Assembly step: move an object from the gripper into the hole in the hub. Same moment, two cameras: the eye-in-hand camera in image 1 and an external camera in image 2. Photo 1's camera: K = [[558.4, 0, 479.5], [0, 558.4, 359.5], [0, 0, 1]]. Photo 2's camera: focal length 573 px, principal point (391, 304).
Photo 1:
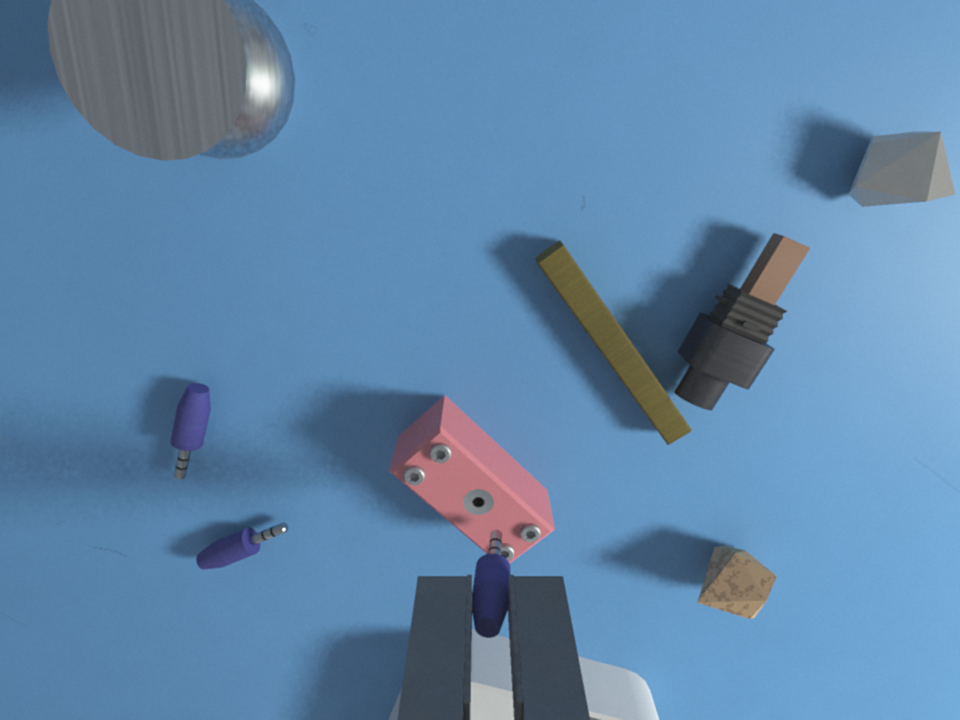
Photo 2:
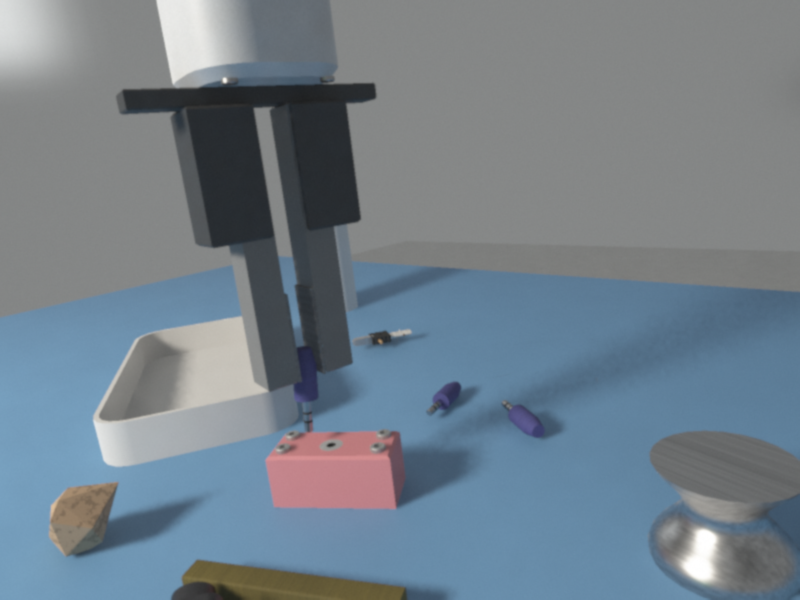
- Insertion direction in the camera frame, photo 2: [0.11, 0.96, 0.24]
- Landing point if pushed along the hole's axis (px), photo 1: (495, 521)

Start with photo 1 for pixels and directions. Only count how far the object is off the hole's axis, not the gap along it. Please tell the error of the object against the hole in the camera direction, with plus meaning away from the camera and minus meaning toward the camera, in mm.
+7.1 mm

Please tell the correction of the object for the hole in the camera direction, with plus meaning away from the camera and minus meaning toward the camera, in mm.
-7.1 mm
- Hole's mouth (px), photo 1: (478, 502)
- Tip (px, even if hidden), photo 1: (496, 533)
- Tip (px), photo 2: (309, 431)
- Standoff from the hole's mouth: 5.4 mm
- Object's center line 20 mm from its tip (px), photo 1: (491, 583)
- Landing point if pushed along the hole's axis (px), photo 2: (311, 444)
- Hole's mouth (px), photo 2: (331, 445)
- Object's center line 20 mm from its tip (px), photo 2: (305, 383)

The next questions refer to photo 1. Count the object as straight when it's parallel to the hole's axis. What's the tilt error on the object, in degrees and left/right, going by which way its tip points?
5° right

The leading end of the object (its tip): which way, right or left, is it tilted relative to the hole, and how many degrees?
Right, 5°
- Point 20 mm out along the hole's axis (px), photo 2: (324, 398)
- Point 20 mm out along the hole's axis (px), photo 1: (478, 547)
